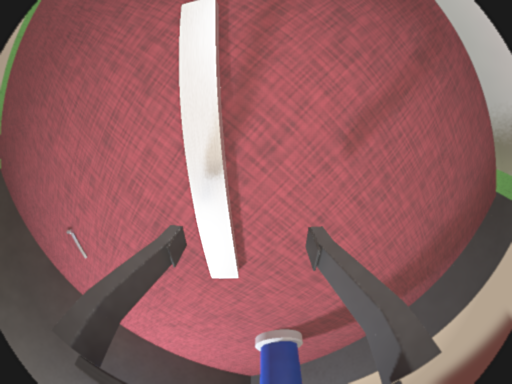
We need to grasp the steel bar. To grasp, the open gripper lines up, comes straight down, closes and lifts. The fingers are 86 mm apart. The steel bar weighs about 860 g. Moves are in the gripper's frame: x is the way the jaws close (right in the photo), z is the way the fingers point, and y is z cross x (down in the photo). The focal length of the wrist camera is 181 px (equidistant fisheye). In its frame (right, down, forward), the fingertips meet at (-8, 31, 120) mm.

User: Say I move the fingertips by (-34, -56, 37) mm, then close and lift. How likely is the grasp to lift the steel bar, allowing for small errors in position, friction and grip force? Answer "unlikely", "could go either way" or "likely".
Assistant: could go either way
